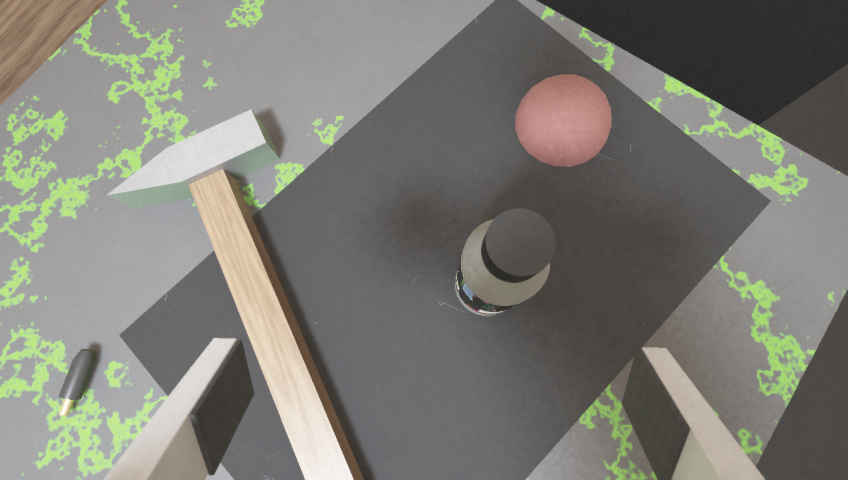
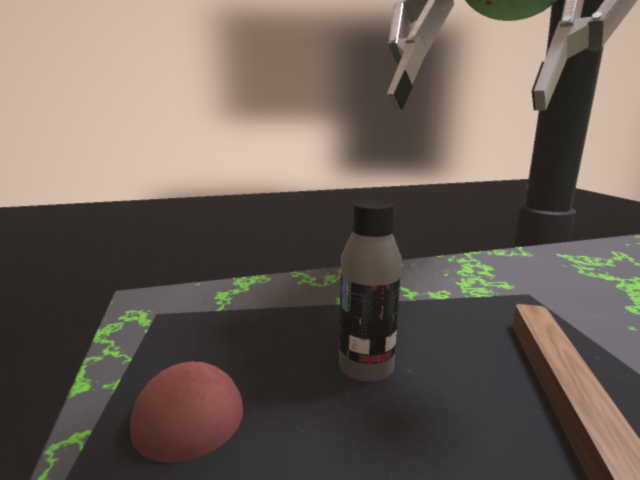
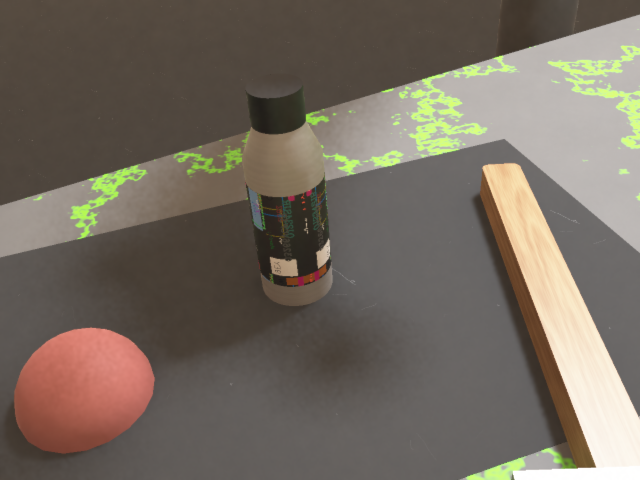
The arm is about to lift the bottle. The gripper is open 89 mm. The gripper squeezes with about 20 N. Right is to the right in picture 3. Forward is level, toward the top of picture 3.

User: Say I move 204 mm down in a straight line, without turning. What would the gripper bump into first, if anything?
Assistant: The table
